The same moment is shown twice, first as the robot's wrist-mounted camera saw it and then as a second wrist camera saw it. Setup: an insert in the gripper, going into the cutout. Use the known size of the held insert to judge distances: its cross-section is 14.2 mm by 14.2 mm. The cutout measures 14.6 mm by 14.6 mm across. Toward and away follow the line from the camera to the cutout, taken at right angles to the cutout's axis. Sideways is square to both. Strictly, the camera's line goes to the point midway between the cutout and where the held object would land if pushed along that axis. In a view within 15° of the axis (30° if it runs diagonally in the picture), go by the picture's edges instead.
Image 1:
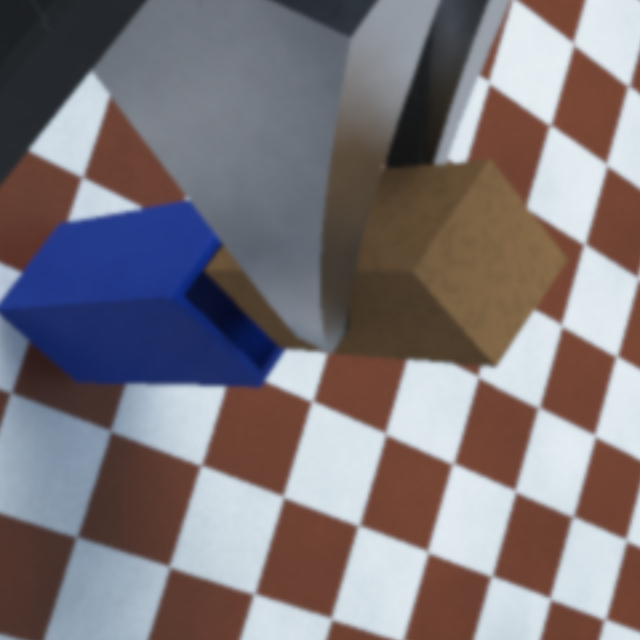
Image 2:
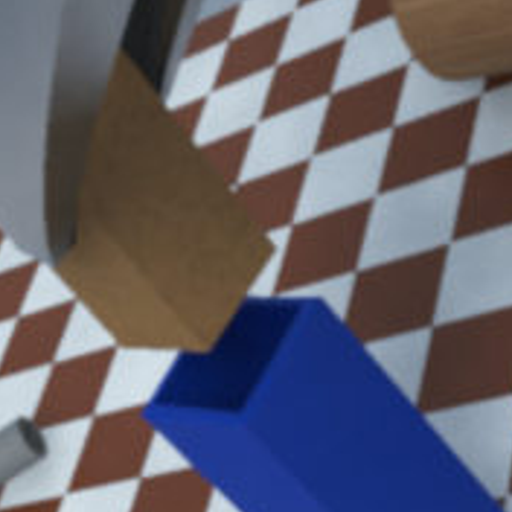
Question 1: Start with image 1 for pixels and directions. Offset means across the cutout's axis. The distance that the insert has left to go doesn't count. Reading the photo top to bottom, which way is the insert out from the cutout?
Toward the top
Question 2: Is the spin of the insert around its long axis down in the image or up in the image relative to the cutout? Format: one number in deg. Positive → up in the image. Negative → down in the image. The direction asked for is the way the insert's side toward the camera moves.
0
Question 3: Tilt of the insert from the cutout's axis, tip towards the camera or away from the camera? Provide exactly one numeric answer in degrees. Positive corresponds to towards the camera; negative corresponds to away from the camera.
-2
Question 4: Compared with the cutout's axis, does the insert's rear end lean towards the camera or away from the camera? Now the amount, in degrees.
Towards, 2 degrees
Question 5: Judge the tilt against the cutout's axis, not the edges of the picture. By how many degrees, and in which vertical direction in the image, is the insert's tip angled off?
3° up
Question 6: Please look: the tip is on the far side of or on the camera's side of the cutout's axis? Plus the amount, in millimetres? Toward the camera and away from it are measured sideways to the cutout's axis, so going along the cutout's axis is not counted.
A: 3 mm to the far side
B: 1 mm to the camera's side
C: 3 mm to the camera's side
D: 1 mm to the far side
C
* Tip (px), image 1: [277, 265]
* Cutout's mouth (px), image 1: [253, 289]
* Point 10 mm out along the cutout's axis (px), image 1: [298, 286]
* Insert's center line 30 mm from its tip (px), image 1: [434, 265]
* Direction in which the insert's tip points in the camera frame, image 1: [-0.60, -0.13, 0.79]
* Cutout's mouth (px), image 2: [226, 355]
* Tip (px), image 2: [198, 299]
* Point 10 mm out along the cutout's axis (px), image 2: [173, 299]
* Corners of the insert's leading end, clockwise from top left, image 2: [189, 252], [277, 248], [208, 351], [122, 348]
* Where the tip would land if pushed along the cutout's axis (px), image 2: [250, 356]
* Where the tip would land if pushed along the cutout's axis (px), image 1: [233, 269]
